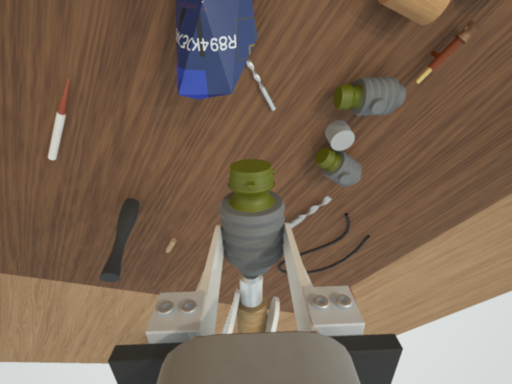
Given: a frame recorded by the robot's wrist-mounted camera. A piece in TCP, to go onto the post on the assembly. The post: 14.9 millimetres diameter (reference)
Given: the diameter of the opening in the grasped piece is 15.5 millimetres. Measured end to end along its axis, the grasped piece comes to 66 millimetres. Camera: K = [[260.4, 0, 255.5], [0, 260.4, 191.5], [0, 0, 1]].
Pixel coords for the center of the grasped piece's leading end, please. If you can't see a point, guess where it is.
(253, 263)

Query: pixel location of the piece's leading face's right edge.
(271, 263)

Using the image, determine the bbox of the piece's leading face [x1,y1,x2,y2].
[236, 252, 271, 276]

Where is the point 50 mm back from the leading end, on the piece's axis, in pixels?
(251, 192)

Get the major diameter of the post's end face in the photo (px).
17 px

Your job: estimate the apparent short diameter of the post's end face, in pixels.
12 px

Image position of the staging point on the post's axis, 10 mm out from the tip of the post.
(250, 260)

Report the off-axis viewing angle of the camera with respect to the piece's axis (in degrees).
49 degrees

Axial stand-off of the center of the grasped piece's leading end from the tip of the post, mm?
7 mm

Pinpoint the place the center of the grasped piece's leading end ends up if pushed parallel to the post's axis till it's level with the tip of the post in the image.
(254, 272)

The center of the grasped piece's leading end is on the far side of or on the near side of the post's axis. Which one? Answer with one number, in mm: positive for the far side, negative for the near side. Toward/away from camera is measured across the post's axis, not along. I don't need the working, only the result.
1

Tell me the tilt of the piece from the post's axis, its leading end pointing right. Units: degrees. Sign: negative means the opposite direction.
1

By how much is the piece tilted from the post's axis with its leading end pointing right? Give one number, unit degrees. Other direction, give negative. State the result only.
1

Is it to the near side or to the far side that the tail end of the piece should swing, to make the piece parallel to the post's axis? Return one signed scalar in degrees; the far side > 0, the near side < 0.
2

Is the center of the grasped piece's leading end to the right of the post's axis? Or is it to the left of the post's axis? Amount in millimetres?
right, 2 mm

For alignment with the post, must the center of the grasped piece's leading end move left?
yes
